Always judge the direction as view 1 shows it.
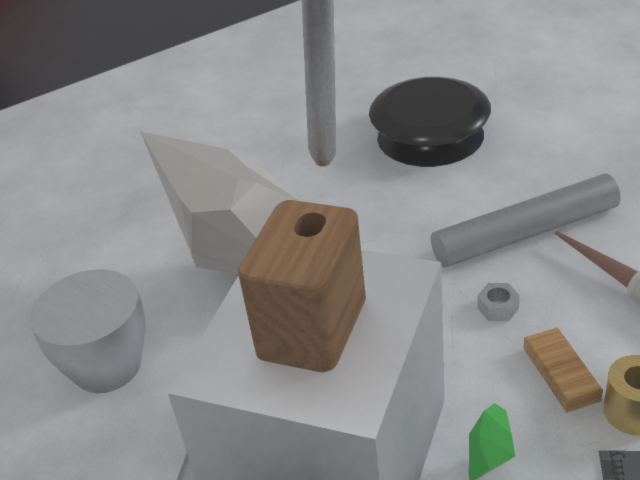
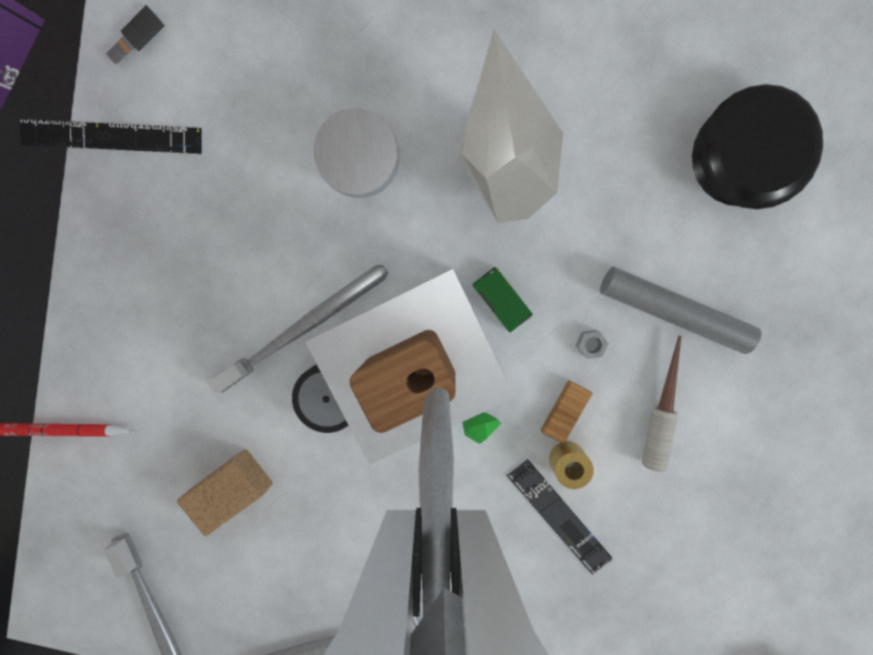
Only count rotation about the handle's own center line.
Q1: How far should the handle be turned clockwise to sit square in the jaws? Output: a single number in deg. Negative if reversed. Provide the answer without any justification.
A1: -32
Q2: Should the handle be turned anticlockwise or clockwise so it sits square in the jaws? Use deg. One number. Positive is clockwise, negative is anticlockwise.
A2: -32
